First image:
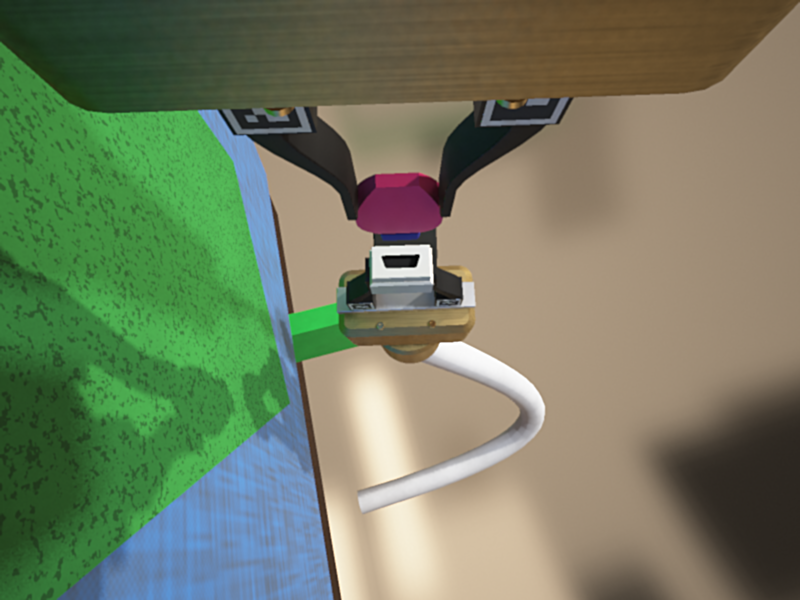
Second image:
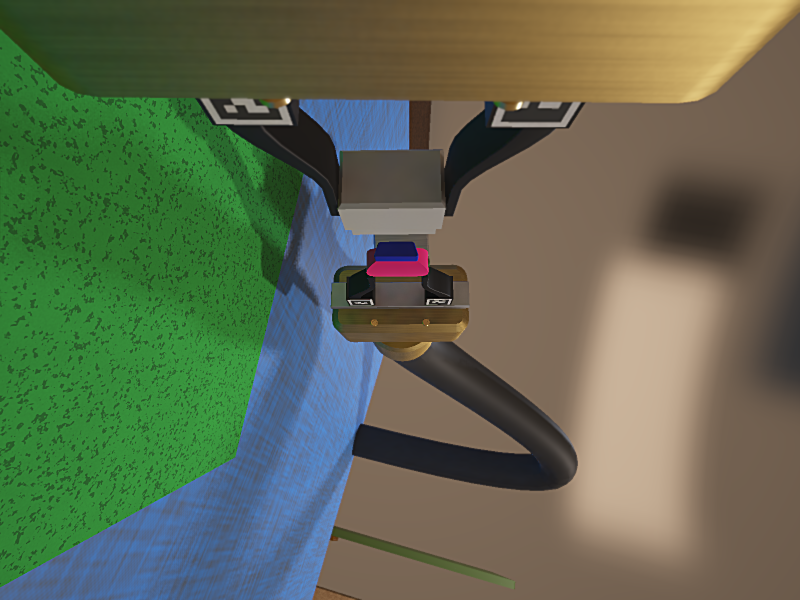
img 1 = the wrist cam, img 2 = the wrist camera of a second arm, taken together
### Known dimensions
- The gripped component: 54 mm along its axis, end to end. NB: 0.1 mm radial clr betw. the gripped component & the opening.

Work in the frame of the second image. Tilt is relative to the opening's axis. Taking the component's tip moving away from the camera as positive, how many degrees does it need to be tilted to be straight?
7.4°
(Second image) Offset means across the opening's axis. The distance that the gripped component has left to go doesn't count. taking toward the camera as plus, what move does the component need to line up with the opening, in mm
-2.8 mm
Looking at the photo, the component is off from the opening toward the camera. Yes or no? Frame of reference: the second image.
Yes
